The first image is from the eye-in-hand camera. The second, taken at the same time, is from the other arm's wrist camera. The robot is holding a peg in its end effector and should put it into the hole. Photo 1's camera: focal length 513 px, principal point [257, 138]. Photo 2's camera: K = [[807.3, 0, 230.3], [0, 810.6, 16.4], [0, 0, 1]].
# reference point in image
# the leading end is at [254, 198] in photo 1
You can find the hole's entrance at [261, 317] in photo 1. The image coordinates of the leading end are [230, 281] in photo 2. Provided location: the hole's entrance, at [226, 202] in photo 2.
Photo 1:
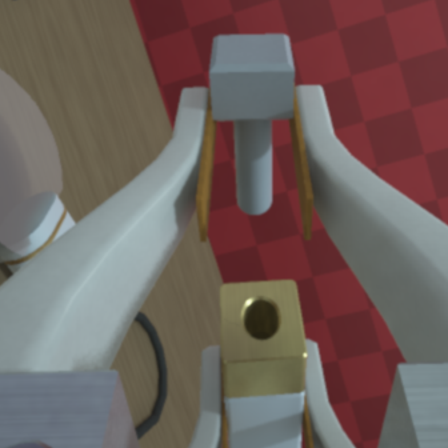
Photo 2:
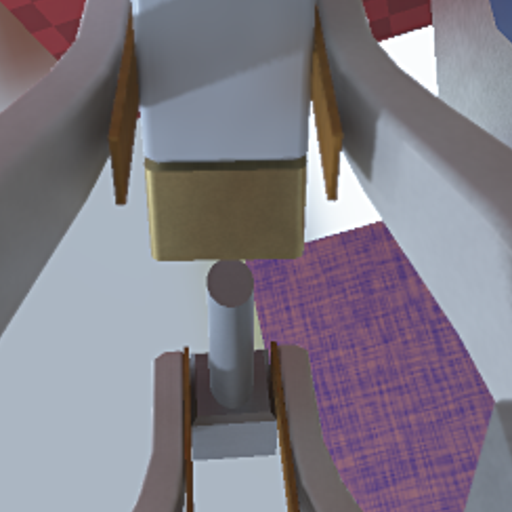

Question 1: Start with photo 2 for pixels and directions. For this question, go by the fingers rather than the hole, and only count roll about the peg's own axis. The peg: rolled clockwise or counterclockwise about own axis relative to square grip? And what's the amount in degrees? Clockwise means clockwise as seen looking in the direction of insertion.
0 degrees

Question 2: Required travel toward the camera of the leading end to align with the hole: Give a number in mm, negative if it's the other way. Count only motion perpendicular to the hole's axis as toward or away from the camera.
10.6

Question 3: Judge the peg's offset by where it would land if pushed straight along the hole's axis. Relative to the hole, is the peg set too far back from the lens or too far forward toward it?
Too far back from the lens, 10.6 mm.

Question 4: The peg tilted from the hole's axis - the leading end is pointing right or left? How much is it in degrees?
0 degrees

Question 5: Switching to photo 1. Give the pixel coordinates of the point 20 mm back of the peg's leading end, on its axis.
[252, 118]

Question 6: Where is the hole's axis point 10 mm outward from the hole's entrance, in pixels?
[260, 287]

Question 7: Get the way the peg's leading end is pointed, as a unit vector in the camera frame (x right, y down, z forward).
[0.01, 0.82, 0.57]

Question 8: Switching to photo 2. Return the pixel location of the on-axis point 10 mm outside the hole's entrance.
[227, 259]

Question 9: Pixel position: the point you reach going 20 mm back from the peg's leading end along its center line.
[231, 368]

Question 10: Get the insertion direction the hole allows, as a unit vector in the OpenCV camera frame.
[-0.01, -0.88, -0.48]

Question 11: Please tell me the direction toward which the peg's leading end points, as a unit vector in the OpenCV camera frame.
[-0.01, -0.88, -0.48]

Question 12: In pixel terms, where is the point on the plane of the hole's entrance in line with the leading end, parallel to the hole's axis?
[228, 150]

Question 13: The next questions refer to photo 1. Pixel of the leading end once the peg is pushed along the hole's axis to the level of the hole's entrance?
[256, 279]
